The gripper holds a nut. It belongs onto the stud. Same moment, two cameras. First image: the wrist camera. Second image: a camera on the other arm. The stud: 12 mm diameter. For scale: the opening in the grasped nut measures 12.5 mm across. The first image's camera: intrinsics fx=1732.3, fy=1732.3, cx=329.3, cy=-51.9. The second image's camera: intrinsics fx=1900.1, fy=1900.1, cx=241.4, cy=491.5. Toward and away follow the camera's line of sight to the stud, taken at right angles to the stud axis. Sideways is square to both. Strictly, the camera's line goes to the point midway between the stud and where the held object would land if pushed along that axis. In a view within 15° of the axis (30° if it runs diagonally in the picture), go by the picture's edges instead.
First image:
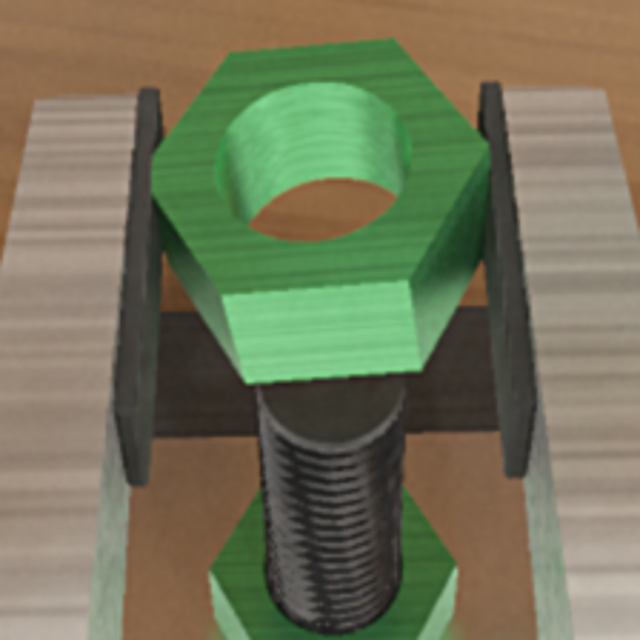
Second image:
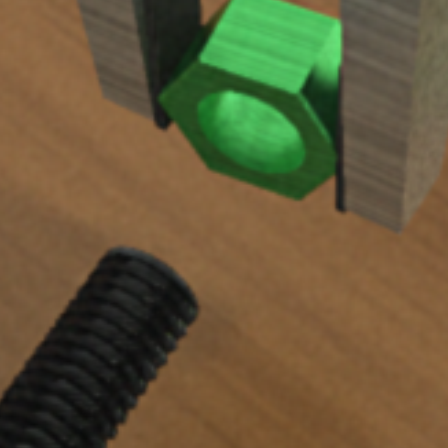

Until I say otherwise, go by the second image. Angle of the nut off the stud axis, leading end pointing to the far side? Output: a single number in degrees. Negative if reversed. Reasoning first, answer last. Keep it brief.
Leading end at [250, 133]
10 mm back along its center line: [288, 64]
If it were straight, that would be at [297, 68]
The difference has a component of 1.9 px to the far side
At about 5.17 px/mm, that's 1.9 / 5.17 = 0.4 mm
Its tail end leans asin(0.4 / 10) = 2° that way, so its leading end points to the near side
Answer: -2
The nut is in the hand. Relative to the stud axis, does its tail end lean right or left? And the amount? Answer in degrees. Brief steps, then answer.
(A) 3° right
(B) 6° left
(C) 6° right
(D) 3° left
Leading end at [250, 133]
10 mm back along its center line: [288, 64]
If it were straight, that would be at [297, 68]
The difference has a component of 9.2 px left
At about 9.3 px/mm, that's 9.2 / 9.3 = 1.0 mm
Its tail end leans asin(1.0 / 10) = 6° that way, so its leading end points right
Answer: B
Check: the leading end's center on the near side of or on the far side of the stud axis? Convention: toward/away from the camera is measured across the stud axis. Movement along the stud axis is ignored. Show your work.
The second image: leading end at [250, 133], stud at [153, 283]
The first image: leading end at [330, 251], stud at [330, 378]
Let g be the gap along the axis, d the offset away from the second image's camera, and s the offset to the right in the second image
s ≈ -0.8 mm
In the second image it looks 18.9 mm out along the axis: 0.9 g - 0.43 d = 18.9
In the first image it looks 8.3 mm out along the axis: 0.51 g + 0.79 d + 0.33 s = 8.3
Solving: g = 20.0 mm, d = -2.1 mm
Answer: Near side
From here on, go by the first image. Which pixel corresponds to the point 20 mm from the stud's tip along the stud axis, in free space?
[328, 223]
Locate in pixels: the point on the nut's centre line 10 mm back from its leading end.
[313, 161]
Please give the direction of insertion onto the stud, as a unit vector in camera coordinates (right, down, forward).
[0.01, 0.71, 0.71]
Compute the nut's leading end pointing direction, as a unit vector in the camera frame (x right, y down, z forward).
[0.11, 0.70, 0.71]
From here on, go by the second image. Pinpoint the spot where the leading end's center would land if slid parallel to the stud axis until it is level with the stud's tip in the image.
[152, 271]
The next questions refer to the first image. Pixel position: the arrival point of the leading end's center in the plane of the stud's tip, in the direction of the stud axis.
[332, 405]
